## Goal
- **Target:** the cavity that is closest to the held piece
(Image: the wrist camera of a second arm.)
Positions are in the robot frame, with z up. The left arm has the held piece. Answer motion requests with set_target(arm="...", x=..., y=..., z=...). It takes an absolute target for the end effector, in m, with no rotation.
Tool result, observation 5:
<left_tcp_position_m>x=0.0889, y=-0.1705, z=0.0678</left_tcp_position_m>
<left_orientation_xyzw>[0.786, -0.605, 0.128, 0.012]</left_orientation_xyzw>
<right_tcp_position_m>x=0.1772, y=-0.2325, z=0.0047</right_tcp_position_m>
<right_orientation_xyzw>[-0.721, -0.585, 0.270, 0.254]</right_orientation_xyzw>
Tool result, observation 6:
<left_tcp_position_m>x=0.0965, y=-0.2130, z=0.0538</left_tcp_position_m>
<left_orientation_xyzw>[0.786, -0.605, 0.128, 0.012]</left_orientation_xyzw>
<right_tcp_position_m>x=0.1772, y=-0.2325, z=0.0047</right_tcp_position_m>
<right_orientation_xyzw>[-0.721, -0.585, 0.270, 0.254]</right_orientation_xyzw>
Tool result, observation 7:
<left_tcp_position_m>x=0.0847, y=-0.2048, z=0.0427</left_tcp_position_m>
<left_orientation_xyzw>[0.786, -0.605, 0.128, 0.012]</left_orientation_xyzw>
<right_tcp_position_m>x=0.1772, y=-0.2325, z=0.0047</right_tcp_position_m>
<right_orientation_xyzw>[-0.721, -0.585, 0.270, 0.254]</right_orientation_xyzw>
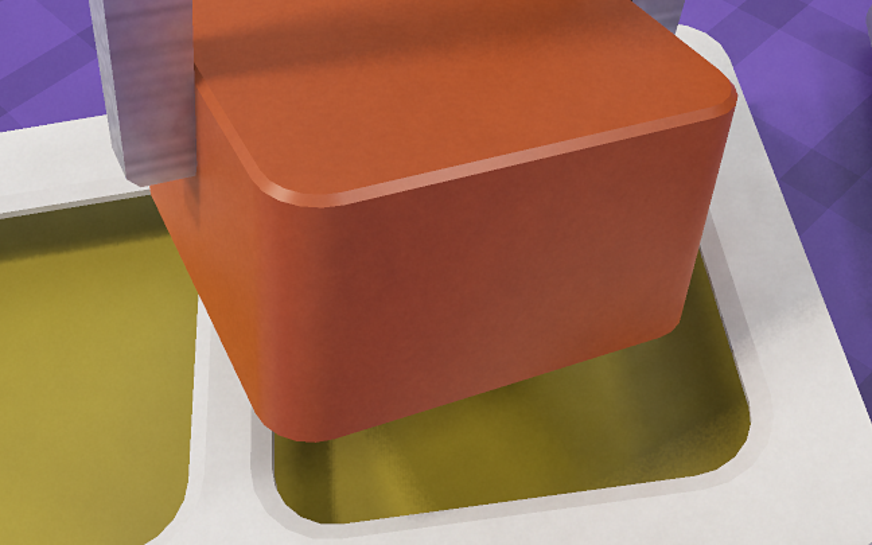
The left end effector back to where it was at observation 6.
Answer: set_target(arm="left", x=0.0965, y=-0.2130, z=0.0538)
